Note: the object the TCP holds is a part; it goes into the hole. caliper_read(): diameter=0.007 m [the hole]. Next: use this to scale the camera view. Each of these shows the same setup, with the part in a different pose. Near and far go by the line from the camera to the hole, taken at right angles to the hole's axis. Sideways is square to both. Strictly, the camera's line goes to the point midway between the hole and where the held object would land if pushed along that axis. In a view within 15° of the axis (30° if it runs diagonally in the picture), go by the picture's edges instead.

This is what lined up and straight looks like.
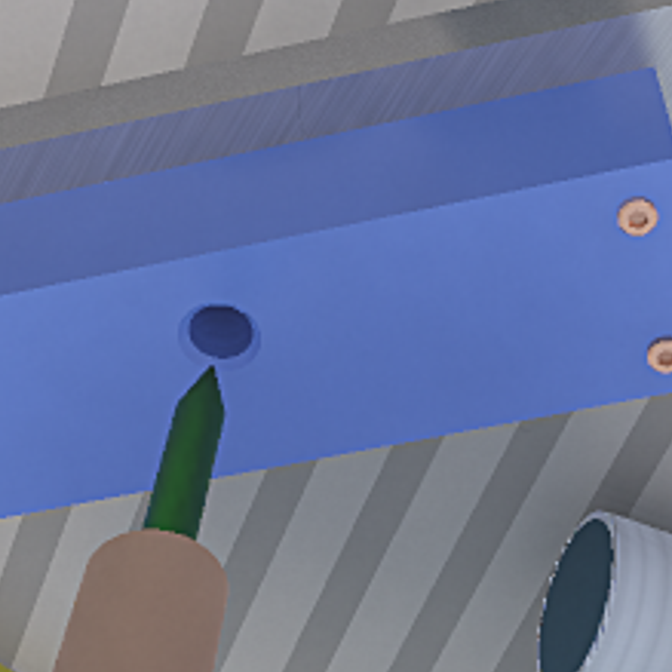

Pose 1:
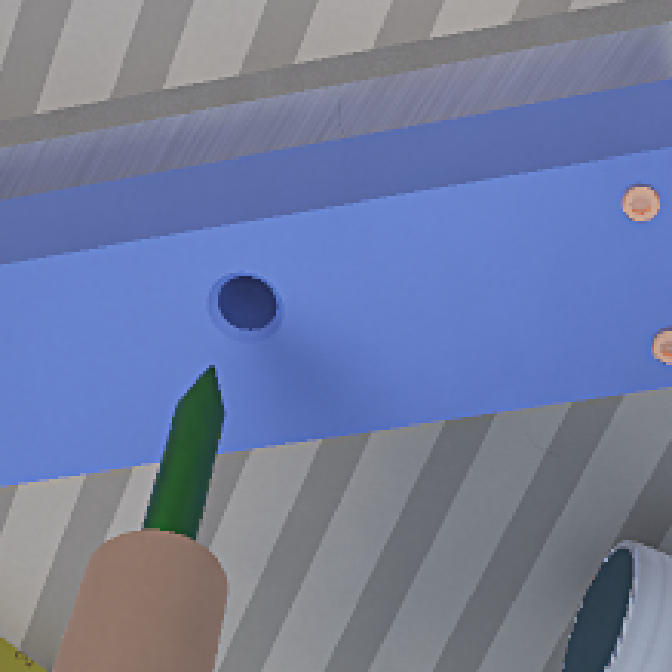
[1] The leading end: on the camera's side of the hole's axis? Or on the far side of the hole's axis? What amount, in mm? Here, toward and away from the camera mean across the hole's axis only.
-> Camera's side, 0.8 mm
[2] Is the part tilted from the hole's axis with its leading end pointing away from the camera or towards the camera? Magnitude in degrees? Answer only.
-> Towards, 3 degrees
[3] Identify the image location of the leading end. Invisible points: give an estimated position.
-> (211, 368)
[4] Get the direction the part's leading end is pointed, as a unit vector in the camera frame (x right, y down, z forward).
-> [0.00, -0.44, 0.90]
